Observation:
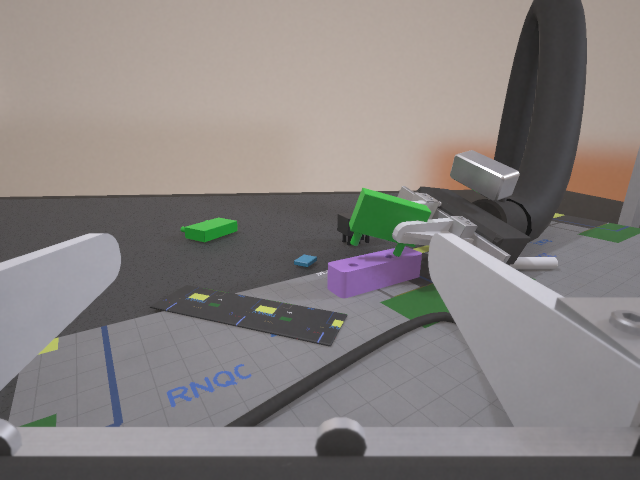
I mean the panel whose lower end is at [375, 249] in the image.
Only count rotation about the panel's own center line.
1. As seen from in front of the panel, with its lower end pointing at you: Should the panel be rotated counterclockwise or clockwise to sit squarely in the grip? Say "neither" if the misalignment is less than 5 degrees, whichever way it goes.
Clockwise
